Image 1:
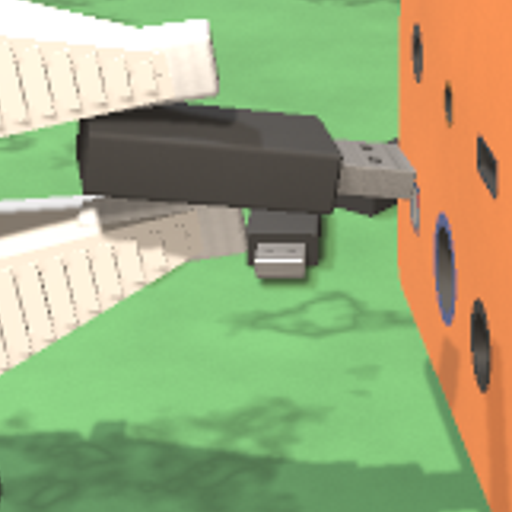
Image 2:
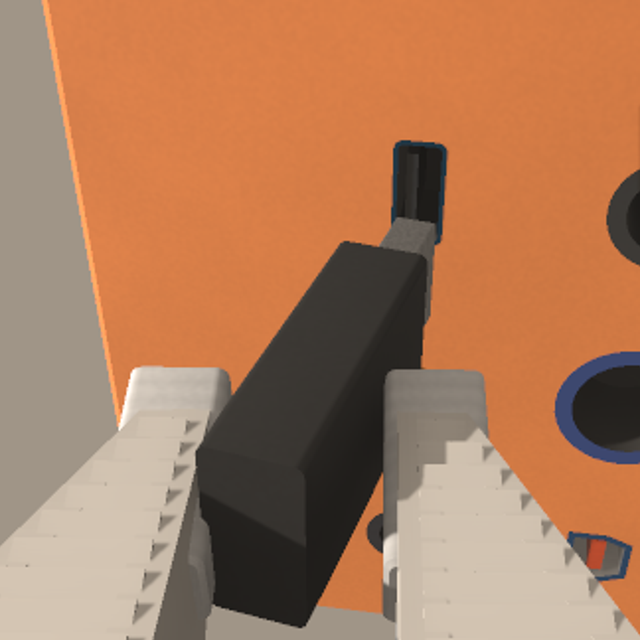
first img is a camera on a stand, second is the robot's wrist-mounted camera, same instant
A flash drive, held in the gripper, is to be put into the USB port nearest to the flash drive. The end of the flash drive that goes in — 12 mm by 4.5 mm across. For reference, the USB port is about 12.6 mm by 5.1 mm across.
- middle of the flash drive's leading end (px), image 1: [405, 171]
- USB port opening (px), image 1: [487, 166]
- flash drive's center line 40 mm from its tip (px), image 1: [134, 147]
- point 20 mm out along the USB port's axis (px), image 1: [353, 173]
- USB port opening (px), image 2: [418, 194]
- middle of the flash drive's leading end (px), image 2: [414, 267]
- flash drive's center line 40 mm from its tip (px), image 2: [285, 487]
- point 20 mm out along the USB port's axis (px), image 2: [396, 292]
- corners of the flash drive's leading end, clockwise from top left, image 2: [396, 215], [436, 222], [430, 317], [393, 310]
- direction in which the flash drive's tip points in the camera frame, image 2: [0.31, -0.60, 0.74]
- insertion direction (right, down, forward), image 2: [0.15, -0.68, 0.72]
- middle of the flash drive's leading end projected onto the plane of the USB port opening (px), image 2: [426, 211]
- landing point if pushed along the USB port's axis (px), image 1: [484, 167]

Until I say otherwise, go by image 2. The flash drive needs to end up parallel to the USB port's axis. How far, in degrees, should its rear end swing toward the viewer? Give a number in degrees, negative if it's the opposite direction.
-3

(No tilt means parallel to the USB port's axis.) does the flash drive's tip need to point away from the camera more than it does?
no

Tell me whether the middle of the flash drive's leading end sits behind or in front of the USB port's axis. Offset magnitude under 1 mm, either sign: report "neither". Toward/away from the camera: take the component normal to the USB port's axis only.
behind

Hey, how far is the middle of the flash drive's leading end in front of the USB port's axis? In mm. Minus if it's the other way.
-2.0

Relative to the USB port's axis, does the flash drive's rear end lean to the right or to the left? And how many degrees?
left, 10°

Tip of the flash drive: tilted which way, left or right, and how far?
10° to the right

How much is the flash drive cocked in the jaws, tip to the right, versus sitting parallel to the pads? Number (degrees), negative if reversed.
17

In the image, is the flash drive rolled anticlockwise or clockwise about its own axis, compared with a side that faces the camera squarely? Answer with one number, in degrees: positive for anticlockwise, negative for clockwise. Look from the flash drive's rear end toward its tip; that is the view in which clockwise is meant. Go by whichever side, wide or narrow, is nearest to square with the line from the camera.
24

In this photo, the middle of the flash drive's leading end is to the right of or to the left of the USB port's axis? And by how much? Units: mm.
right, 1.3 mm

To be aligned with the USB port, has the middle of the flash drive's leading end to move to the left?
yes

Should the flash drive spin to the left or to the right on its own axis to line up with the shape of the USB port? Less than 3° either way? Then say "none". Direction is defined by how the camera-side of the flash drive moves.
none

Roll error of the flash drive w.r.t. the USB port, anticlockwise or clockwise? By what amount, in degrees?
0°

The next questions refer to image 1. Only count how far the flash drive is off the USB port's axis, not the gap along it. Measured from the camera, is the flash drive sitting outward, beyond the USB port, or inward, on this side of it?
Outward
